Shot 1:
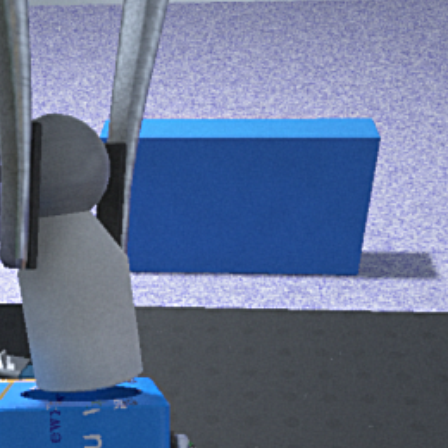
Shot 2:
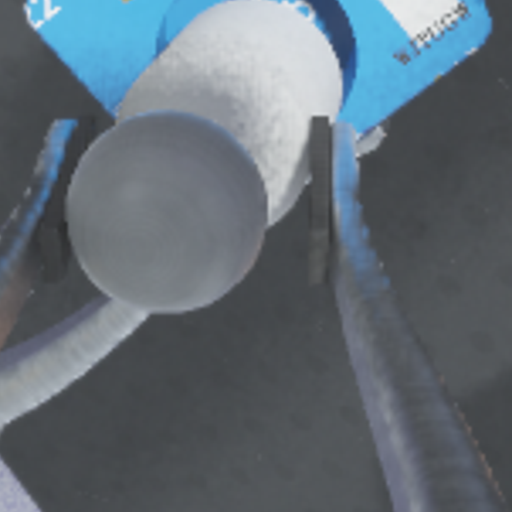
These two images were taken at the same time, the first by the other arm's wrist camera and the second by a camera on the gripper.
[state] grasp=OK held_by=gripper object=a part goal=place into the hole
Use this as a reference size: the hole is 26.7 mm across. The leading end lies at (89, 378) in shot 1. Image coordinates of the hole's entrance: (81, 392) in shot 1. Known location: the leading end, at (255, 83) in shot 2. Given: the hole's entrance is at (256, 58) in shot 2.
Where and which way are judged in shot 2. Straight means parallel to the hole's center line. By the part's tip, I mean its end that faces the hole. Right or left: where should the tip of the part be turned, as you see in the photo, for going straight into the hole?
left
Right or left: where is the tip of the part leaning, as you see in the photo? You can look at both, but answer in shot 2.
right
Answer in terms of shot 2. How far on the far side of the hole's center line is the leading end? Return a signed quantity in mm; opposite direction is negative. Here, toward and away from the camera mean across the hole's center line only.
2.3
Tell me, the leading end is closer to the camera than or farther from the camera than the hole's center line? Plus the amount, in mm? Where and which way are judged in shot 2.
Farther, 2.3 mm
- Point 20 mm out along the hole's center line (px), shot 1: (79, 299)
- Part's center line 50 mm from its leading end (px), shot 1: (52, 134)
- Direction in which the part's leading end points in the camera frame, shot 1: [0.13, 0.96, 0.26]
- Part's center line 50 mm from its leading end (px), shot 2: (150, 235)
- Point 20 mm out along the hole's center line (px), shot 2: (249, 111)
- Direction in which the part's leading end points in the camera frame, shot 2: [0.17, -0.28, 0.95]
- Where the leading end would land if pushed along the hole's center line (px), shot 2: (256, 75)
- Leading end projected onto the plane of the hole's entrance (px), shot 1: (90, 393)
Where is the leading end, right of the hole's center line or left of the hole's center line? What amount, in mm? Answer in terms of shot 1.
Right, 1.8 mm
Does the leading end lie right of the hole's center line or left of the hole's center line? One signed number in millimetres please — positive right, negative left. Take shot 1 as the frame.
1.8
